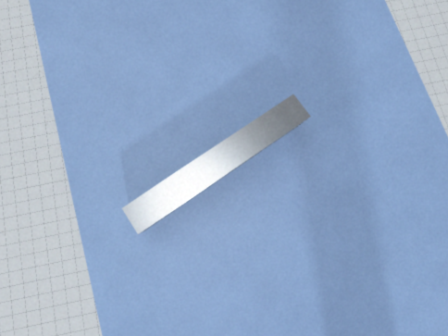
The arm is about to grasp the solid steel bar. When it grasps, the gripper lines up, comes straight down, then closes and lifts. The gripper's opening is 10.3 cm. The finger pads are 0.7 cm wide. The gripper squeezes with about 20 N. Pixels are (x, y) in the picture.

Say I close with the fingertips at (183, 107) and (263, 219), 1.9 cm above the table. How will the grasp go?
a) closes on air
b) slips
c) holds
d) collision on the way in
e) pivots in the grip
c
